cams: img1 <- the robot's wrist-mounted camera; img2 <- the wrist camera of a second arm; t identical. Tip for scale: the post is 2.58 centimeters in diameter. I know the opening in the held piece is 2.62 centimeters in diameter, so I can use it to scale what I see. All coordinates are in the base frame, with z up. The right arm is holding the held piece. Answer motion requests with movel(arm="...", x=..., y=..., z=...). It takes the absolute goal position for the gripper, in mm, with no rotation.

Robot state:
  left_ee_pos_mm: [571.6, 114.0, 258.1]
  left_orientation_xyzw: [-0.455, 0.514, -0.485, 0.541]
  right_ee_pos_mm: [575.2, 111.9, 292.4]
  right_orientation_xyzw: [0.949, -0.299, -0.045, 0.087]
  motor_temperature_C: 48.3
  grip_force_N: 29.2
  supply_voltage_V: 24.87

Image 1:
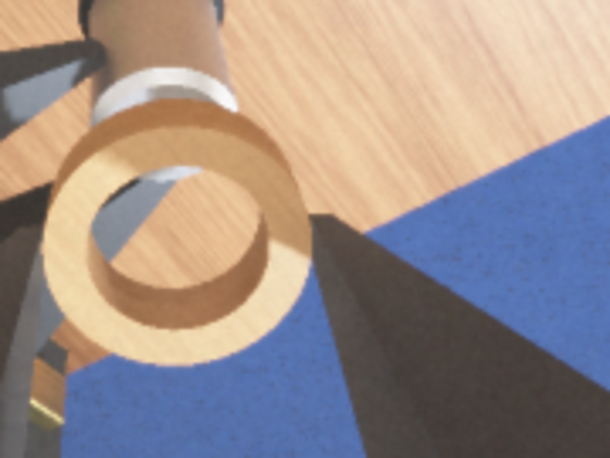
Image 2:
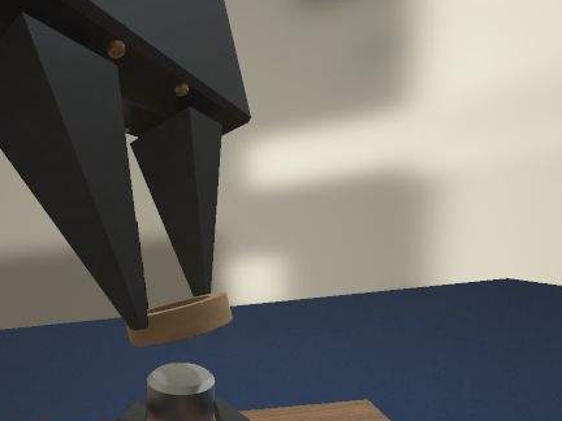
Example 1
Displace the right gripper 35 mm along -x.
movel(arm="right", x=540.2, y=111.9, z=292.4)
